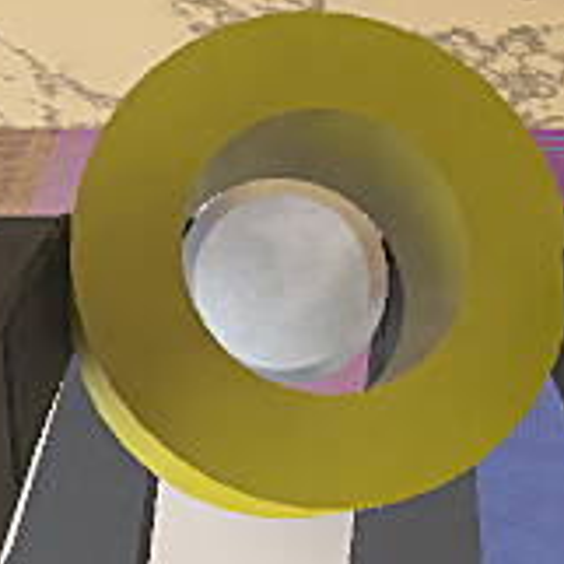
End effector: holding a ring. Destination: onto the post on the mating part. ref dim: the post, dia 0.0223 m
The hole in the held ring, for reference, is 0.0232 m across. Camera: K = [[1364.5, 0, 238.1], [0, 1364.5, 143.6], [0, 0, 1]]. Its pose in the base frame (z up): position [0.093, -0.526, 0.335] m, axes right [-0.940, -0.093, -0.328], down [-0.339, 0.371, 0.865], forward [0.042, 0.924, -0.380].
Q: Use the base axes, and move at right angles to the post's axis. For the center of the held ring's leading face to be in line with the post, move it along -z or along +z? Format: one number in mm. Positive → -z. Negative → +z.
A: -0.1
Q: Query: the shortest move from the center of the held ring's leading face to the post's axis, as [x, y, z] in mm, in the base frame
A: [0.4, 0.1, 0.1]
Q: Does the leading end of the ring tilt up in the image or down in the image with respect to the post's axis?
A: down
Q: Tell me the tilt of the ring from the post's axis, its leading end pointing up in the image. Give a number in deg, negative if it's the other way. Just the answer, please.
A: -17
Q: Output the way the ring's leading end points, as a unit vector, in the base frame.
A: [0.06, 1.00, -0.06]
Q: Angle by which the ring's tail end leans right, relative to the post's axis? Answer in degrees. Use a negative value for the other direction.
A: 10
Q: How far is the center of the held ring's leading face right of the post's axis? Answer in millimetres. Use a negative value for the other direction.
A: 0.4
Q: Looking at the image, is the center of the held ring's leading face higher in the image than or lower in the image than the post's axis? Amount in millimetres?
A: 0.0 mm
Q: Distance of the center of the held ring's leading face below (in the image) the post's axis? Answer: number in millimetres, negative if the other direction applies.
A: 0.0
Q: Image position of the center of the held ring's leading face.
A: [283, 297]
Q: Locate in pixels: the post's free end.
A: [281, 282]
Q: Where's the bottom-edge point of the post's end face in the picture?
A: [281, 369]
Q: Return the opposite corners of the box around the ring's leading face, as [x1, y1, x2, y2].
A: [68, 94, 491, 519]
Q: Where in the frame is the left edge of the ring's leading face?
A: [68, 288]
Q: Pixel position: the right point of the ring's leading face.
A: [491, 305]
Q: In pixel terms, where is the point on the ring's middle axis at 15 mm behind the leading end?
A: [312, 263]
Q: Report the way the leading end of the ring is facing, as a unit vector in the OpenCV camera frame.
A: [-0.13, 0.29, 0.95]
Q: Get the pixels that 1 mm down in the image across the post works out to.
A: 9.6
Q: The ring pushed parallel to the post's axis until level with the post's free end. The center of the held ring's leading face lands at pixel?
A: [285, 282]
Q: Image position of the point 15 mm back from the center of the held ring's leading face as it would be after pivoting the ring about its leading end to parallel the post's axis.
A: [281, 318]
